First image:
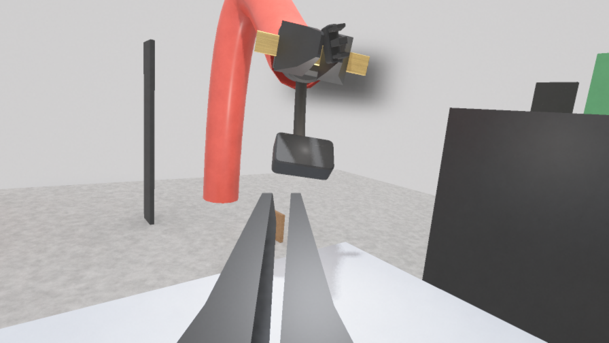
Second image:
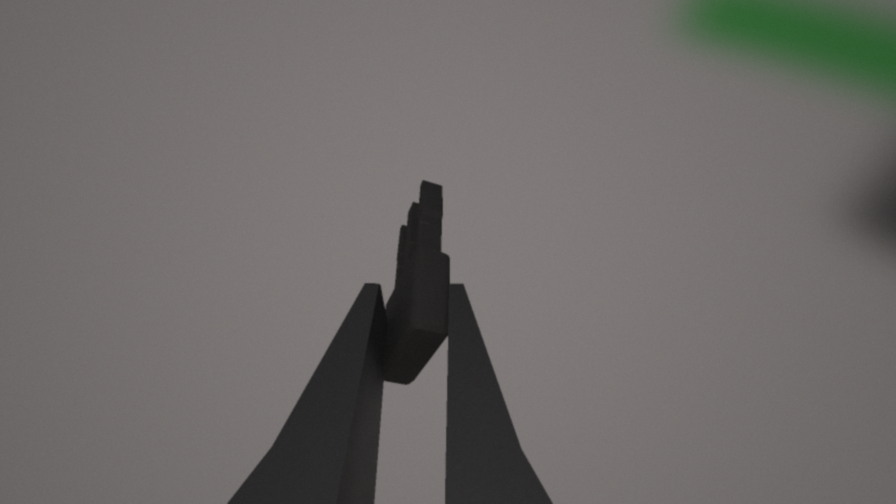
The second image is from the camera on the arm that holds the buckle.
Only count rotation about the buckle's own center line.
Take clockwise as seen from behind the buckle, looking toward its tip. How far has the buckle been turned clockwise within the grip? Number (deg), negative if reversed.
22

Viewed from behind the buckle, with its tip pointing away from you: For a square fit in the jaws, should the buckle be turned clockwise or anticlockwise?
Anticlockwise

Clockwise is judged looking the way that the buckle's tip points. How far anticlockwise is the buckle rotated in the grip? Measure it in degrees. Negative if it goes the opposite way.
-22
